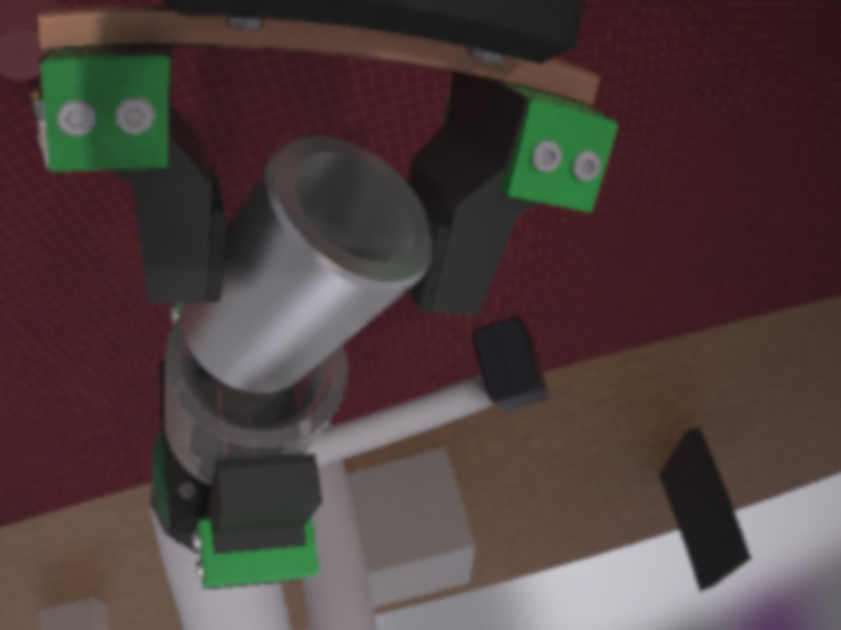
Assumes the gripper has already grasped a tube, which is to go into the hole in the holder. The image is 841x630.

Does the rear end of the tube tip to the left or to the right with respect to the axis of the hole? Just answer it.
right
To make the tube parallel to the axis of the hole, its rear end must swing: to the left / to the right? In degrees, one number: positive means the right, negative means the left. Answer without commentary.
-15
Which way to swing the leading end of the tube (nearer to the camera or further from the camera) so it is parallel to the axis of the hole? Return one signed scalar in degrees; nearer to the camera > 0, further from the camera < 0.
-5
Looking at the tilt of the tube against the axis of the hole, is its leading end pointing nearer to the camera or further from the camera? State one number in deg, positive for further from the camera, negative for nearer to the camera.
-5
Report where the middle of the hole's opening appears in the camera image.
(258, 359)
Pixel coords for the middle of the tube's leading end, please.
(250, 325)
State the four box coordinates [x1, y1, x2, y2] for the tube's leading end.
[180, 264, 314, 392]
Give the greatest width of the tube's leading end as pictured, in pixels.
145 px
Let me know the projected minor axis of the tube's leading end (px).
115 px
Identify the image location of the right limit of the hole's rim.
(322, 379)
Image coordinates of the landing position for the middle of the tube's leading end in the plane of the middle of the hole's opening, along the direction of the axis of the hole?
(243, 353)
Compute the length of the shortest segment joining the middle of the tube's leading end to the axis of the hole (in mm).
3.8 mm
